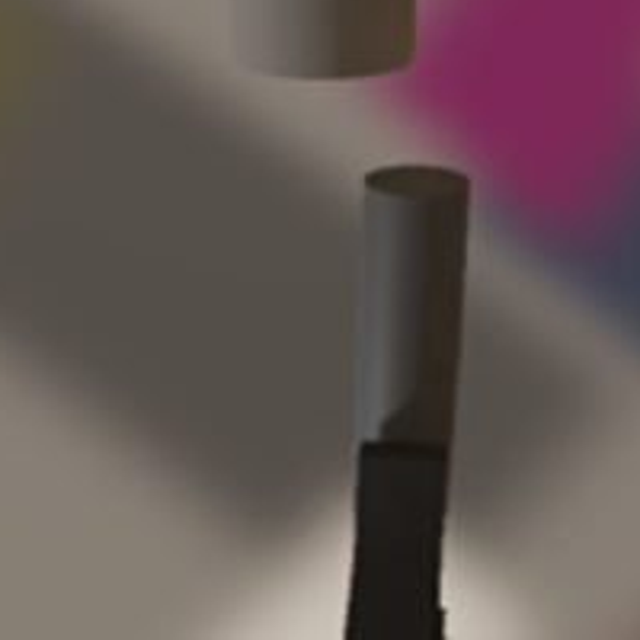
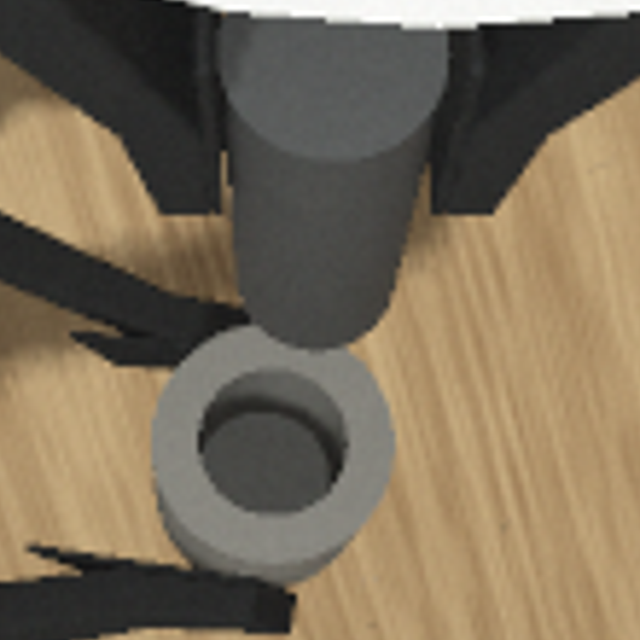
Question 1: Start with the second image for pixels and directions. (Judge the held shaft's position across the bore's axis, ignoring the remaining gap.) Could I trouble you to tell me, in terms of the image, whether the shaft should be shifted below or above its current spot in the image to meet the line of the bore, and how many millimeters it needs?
Below, 15.4 mm

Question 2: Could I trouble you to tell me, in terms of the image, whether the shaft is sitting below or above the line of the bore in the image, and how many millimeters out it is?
Above, 15.4 mm

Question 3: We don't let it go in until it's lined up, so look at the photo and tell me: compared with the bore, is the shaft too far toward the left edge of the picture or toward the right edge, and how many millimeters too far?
Toward the right edge, 3.6 mm

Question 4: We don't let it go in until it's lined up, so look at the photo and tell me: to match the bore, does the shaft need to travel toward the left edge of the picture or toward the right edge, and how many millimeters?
Toward the left edge, 3.6 mm

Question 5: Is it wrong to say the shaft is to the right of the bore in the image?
No

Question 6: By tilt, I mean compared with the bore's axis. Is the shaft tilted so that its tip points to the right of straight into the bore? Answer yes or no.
yes

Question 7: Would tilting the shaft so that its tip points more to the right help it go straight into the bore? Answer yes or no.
no
